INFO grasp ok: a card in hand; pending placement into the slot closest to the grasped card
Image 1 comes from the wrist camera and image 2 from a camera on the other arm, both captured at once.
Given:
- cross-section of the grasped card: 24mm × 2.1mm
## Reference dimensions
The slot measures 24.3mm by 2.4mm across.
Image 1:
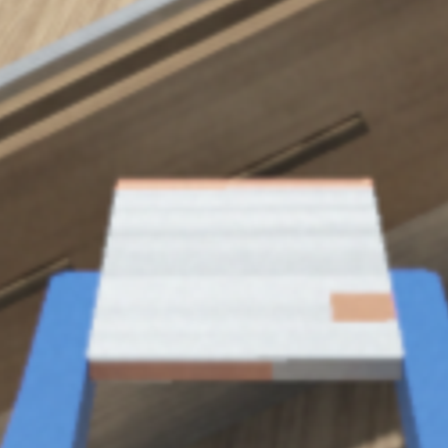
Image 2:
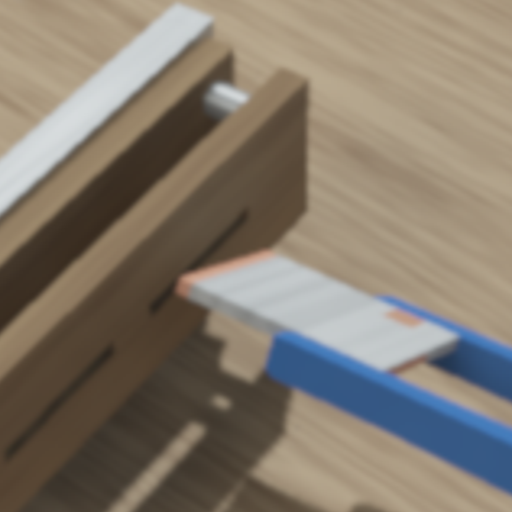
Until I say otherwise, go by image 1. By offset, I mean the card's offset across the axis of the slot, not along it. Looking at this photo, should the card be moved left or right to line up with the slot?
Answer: It should be moved right.
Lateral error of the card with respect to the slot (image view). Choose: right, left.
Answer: Left
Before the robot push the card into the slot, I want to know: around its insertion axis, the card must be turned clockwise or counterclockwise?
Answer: Counterclockwise
